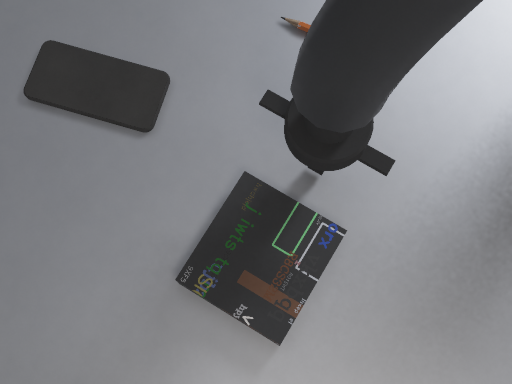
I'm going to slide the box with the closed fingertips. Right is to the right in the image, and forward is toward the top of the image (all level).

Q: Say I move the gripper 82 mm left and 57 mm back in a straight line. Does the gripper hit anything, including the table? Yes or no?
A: Yes
